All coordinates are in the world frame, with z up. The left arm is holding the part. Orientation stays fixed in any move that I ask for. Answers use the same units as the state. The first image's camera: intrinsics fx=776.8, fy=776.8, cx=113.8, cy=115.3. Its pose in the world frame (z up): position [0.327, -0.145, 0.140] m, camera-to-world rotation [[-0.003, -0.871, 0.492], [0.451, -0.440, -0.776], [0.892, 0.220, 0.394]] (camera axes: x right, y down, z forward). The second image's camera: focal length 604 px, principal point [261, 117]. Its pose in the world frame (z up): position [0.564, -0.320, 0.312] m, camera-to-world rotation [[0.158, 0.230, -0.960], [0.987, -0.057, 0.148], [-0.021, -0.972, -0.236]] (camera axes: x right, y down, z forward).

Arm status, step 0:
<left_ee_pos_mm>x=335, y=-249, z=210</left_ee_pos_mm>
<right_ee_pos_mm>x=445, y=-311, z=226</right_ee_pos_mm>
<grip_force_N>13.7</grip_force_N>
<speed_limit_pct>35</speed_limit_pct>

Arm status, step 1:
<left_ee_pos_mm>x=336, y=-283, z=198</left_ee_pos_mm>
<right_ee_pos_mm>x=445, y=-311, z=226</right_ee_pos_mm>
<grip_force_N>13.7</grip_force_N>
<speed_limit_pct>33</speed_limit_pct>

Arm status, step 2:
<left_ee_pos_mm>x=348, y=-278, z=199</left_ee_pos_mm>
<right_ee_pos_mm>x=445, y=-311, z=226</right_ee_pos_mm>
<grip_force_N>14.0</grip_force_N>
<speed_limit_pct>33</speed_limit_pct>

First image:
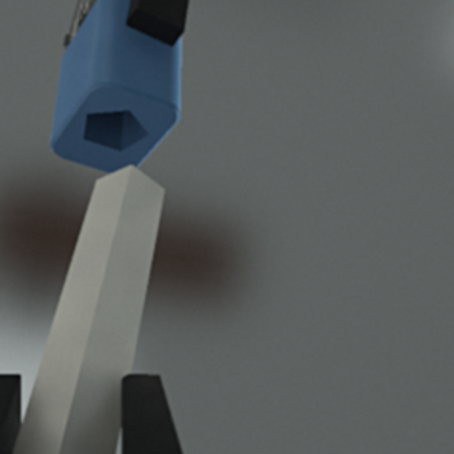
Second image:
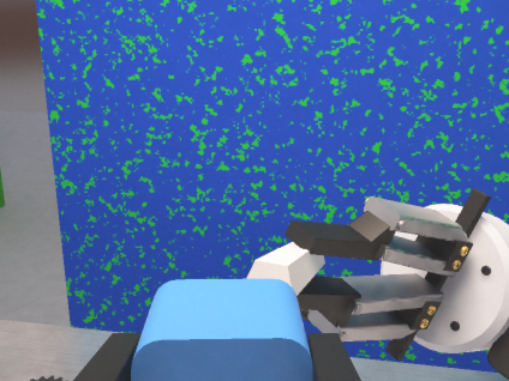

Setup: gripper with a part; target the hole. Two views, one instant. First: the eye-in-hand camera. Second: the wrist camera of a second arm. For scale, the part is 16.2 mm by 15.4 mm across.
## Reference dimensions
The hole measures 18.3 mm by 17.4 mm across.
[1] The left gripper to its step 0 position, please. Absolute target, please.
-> x=335, y=-249, z=210
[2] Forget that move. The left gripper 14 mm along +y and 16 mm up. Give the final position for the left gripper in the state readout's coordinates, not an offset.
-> x=348, y=-264, z=215
